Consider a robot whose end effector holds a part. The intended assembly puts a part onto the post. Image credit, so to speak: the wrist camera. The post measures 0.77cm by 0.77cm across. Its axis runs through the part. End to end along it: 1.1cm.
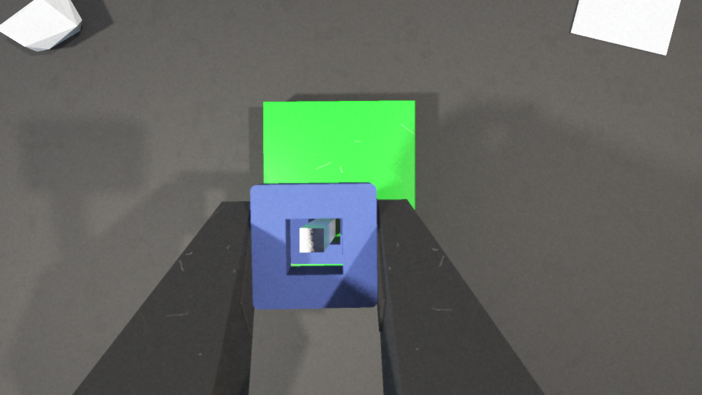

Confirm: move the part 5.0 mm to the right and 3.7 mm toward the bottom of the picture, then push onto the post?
Not yet. That move goes the wrong way. Tilt the part's back end 3 degrees to the left and 3 degrees toward the top of the picture, pivoting on its leading end. Move the part 5.0 mm to the left and 3.7 mm toward the bottom of the picture. Then slide it straight on.
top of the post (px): (311, 240)
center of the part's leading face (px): (316, 239)
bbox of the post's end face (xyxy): [299, 228, 323, 252]
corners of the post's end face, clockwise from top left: (299, 228), (323, 228), (323, 252), (299, 252)
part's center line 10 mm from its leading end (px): (314, 246)
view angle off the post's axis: 9 degrees
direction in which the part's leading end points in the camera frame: [-0.02, -0.06, 1.00]
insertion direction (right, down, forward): [0.04, -0.02, 1.00]
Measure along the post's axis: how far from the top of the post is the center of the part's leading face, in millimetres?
Unclear from nearly end-on: probably 19 to 37 mm. A side view would help.
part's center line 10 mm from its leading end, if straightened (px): (312, 244)
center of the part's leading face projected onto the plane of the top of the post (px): (327, 228)
